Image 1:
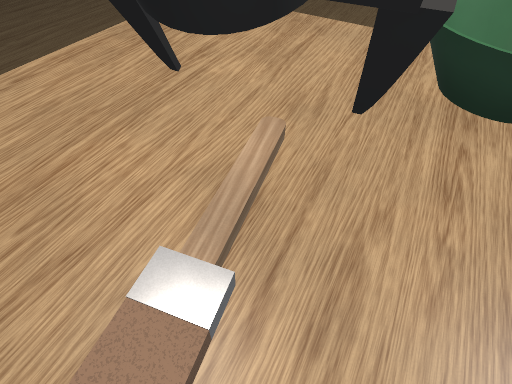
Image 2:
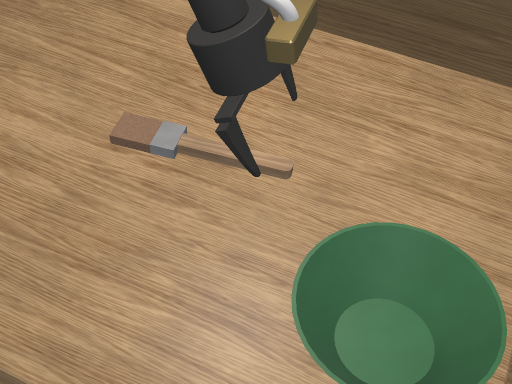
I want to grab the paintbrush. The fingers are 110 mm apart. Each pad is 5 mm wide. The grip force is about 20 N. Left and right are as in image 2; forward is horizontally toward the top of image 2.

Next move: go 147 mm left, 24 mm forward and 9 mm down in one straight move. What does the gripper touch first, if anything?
Nothing
